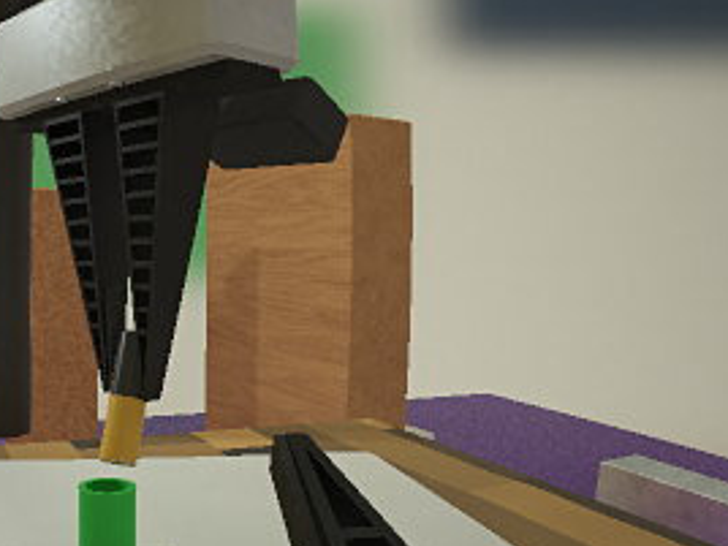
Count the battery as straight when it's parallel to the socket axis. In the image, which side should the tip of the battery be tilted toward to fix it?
Right
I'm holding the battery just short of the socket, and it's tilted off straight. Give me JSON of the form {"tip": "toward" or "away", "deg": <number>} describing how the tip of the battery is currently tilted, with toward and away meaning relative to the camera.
{"tip": "toward", "deg": 19.0}
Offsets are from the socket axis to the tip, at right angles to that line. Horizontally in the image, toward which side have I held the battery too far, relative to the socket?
The right.
